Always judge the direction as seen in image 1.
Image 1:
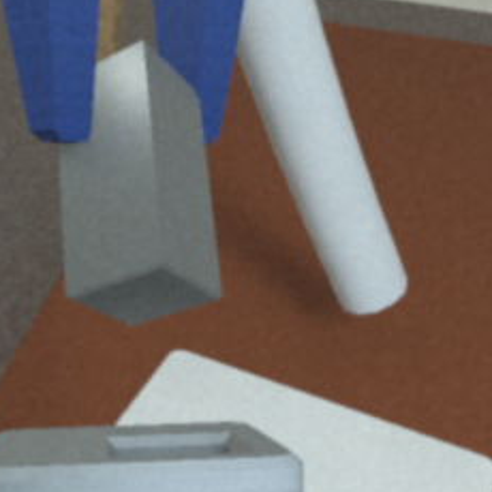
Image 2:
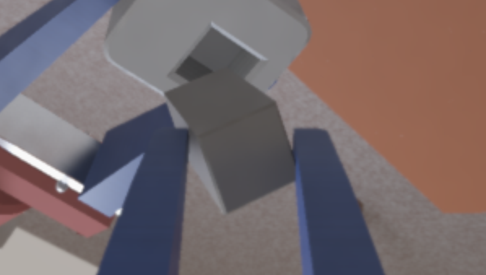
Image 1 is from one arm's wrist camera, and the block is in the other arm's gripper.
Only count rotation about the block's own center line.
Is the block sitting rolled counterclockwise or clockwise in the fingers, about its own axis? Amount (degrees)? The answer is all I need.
19° clockwise

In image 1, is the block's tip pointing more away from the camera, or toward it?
Toward
